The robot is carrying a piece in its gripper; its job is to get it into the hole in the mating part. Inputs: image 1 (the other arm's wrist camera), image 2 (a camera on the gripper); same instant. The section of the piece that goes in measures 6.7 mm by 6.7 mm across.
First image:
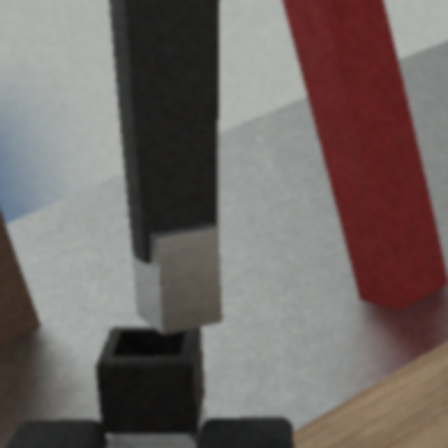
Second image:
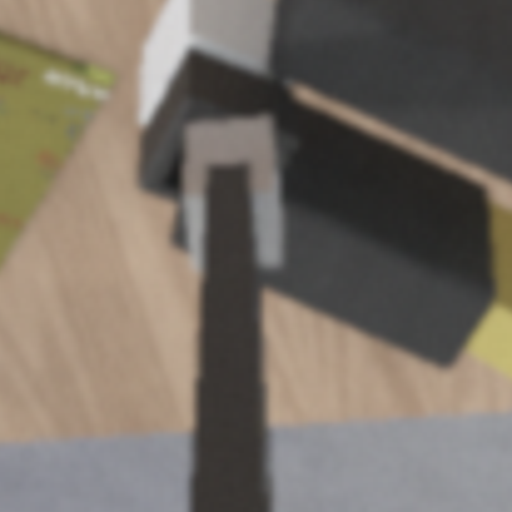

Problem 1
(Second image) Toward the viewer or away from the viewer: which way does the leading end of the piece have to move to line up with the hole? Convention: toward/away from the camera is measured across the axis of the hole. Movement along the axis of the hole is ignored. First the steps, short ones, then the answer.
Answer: The second image: tip at (232, 154), hole at (217, 167)
The first image: tip at (178, 319), hole at (149, 342)
Let g be the gap along the axis, d the offset away from the second image's camera, and s the offset to the right in the second image
s ≈ 1.3 mm
In the second image it looks -1.0 mm out along the axis: 0.58 g + 0.82 d - 0.01 s = -1.0
In the first image it looks 2.2 mm out along the axis: 0.93 g - 0.11 d - 0.36 s = 2.2
Solving: g = 2.5 mm, d = -3.0 mm
Answer: away
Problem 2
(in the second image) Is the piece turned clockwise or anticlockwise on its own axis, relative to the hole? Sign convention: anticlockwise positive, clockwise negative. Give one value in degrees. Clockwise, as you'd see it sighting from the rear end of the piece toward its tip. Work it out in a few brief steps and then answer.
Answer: Across its tip, its midline runs from (191, 157) to (275, 151)
Matched to the hole, that would run from (194, 139) to (271, 169)
So it's rolled about 31° anticlockwise
Answer: 31
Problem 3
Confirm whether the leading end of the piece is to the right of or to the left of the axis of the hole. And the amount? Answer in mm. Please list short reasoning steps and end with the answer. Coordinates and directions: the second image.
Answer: Tip at (232, 154), hole at (217, 167)
Gap along the axis ≈ 2.5 mm
Pushed straight in, it lands at (232, 136)
Its miss has a component of 15.5 px to the right
Scale that way ≈ 12.28 px/mm
Offset = 15.5 / 12.28 = 1.3 mm
Answer: right, 1.3 mm
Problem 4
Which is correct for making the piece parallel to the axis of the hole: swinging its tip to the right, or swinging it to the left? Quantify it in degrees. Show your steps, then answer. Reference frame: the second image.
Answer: Tip at (232, 154)
30 mm back along its center line: (234, 413)
If it were straight, that would be at (239, 419)
The difference has a component of 5.1 px to the left
At about 15.19 px/mm, that's 5.1 / 15.19 = 0.3 mm
Its rear end leans asin(0.3 / 30) = 1° that way, so its tip points to the right
Answer: left, 1°
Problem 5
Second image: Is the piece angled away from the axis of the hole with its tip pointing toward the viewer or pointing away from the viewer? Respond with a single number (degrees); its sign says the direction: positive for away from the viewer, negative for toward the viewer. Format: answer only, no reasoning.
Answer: 1
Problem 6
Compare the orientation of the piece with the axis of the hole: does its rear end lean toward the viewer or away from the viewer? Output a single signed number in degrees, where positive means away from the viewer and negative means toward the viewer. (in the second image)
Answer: -1
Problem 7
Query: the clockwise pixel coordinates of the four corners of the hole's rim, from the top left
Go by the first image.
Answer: (120, 330), (186, 329), (180, 355), (110, 356)
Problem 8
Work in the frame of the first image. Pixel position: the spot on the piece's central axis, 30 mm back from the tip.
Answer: (165, 29)
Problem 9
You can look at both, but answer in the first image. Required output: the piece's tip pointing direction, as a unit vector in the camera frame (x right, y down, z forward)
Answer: [0.02, 0.94, 0.34]
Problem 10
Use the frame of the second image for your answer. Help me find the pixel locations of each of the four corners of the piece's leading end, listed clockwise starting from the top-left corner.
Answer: (186, 122), (271, 115), (278, 186), (195, 193)
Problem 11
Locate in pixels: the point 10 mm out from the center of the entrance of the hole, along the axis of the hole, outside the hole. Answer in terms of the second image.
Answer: (218, 243)
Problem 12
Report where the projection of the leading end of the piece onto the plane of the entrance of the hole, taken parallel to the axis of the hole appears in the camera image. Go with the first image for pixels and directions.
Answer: (180, 341)
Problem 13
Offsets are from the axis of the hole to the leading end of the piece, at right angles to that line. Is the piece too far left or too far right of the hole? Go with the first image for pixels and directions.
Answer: right
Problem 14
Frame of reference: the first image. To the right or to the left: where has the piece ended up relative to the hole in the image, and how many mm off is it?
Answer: To the right, 3.2 mm
